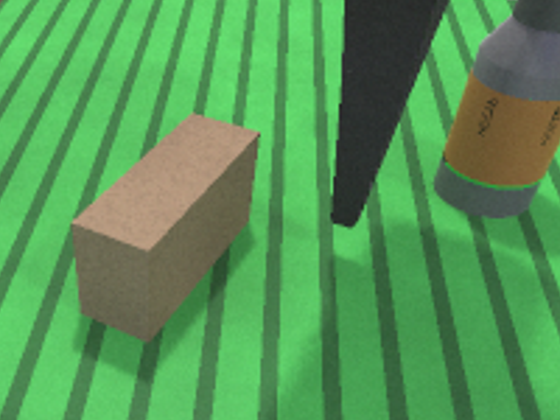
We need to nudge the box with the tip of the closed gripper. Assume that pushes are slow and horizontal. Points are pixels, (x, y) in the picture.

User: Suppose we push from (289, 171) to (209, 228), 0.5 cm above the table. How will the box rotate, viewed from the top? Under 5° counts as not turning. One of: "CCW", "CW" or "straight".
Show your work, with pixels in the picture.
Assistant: In the picture, it goes mostly left.
The center of mass is at (171, 221). Projected to the push's height, it's at (170, 255).
The push's line passes through the center of mass.
Pushing left, through the center of mass, slides it with almost no turn.
Answer: straight
